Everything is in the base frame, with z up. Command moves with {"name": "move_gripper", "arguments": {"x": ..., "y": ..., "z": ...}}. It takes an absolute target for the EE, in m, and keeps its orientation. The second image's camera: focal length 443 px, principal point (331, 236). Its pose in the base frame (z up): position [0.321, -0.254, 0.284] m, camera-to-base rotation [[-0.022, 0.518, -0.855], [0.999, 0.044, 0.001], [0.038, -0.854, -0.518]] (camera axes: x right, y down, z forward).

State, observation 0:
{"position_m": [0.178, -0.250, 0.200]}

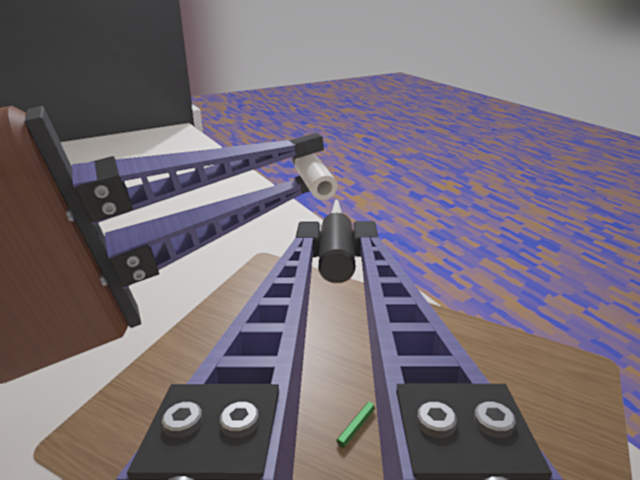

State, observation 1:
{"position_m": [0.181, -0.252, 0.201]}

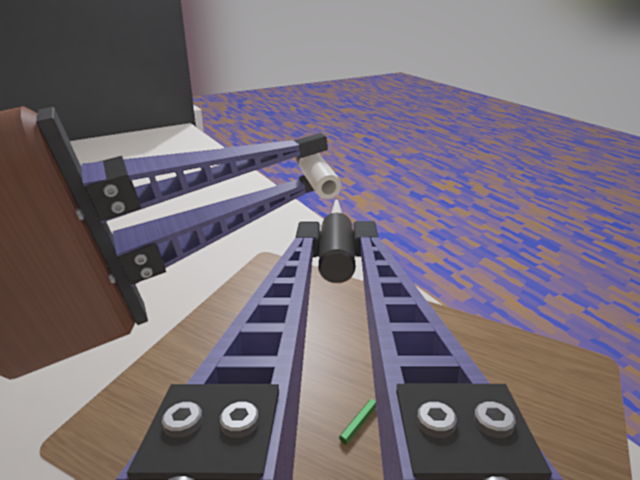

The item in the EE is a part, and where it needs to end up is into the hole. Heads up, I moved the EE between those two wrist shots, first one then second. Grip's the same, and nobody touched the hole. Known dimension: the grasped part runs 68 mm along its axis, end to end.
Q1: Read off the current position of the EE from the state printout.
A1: [0.181, -0.252, 0.201]

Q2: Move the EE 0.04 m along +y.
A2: {"name": "move_gripper", "arguments": {"x": 0.181, "y": -0.212, "z": 0.201}}
